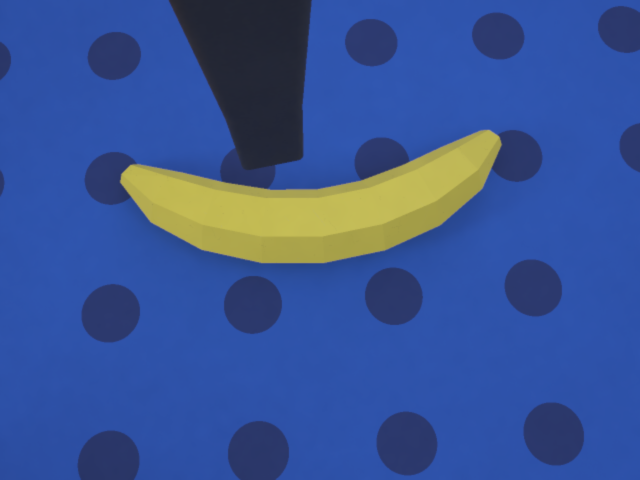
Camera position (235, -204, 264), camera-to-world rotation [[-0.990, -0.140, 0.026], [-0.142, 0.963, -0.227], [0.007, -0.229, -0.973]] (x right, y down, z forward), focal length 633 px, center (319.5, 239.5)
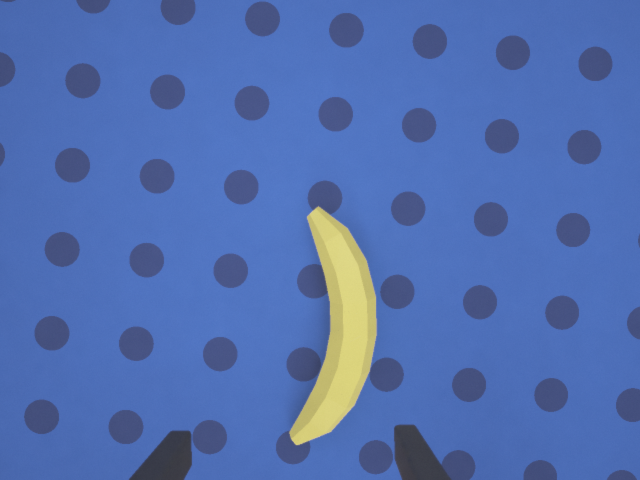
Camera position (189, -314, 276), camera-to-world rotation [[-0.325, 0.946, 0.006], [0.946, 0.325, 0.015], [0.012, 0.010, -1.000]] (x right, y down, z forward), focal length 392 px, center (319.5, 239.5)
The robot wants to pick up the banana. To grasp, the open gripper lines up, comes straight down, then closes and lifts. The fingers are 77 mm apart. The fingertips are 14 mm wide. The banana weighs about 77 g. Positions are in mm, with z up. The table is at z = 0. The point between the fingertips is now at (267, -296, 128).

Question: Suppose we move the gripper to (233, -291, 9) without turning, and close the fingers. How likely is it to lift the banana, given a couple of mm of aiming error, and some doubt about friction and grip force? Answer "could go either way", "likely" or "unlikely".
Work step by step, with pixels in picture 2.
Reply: Open fingertips: (270, 308) and (382, 306)
Their height above the table: 9 mm
Way in: clear.
The fingers overlap it by 17 mm from their tips.
Width at the pads: 32 mm
Once gripped, the pads press on it about 10° from head-on.
Weight: about 77 g
Center of mass: (341, 331), 20 mm horizontally from the middle of where it's gripped
The pads can hold that.
Answer: likely
